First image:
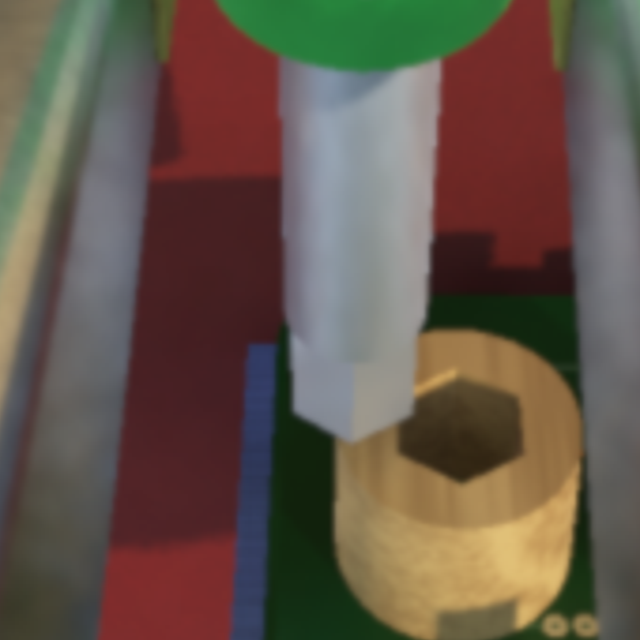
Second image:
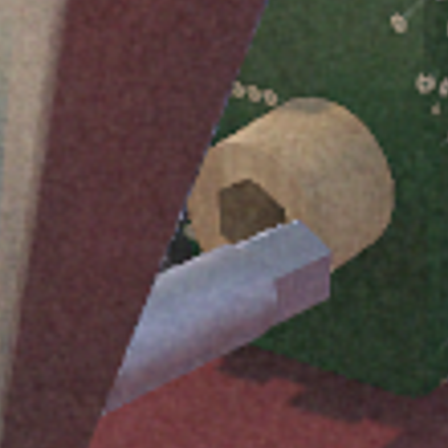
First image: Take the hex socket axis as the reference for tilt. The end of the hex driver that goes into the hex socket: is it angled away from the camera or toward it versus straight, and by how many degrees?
Away from the camera, 7°

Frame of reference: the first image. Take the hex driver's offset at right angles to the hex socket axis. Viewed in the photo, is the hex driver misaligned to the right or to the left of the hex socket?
Left

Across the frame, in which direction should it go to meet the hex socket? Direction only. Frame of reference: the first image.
right

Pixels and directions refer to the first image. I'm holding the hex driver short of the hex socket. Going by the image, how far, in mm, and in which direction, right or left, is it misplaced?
7.6 mm, left

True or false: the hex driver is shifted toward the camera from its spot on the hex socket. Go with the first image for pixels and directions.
False

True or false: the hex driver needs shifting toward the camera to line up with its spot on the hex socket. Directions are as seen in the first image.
True
